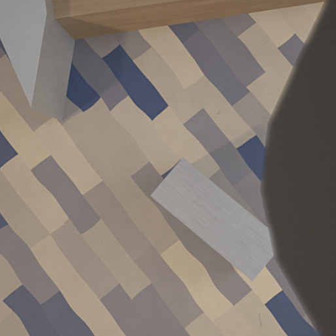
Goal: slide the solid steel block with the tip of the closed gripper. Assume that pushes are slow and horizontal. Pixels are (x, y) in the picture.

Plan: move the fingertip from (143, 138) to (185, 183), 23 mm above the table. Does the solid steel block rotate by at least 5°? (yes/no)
no
